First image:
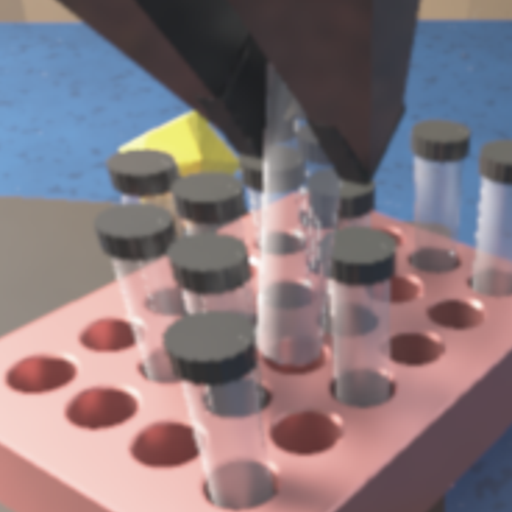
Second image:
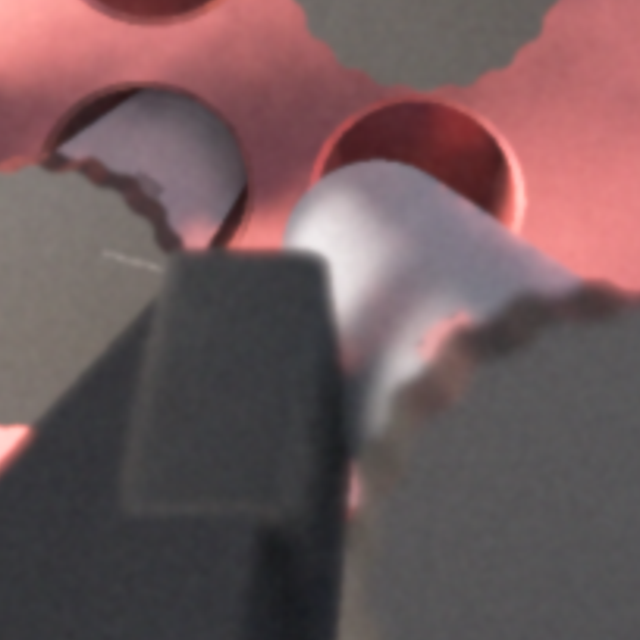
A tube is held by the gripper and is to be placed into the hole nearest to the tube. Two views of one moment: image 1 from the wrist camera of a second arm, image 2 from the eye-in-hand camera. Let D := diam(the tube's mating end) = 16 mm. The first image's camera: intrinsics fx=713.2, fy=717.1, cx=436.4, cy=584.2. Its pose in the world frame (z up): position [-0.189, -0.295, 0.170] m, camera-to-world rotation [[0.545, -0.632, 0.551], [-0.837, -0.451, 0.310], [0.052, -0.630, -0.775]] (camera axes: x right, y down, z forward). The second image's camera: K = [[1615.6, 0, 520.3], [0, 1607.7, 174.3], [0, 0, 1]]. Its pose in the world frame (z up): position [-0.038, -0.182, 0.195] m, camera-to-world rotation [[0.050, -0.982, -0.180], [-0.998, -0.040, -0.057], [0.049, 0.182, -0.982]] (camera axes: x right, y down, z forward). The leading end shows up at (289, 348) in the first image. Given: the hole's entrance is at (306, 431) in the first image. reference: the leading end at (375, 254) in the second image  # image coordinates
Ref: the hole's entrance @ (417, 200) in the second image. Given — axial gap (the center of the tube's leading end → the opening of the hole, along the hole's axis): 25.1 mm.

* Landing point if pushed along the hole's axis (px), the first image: (298, 426)
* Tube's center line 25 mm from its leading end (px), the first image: (296, 256)
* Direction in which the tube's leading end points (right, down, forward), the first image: [-0.23, 0.60, 0.77]
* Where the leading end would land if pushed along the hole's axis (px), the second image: (385, 196)
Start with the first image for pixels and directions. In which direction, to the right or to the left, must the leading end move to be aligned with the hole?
Right
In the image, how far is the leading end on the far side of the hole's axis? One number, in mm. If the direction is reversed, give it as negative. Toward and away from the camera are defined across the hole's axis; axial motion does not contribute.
2.4
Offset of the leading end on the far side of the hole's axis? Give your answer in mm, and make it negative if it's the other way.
2.4
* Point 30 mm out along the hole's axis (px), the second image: (411, 273)
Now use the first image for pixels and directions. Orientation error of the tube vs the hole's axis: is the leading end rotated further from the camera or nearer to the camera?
Further
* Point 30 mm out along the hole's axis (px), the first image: (295, 335)
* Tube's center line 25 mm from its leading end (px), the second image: (420, 309)
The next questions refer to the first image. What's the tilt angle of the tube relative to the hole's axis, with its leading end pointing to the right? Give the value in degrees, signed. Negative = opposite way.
-10
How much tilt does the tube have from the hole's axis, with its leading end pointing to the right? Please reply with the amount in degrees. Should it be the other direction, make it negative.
-10
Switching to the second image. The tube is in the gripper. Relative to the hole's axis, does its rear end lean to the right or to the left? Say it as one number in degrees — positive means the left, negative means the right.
-9
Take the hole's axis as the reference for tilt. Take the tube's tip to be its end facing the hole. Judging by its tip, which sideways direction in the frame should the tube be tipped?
Right
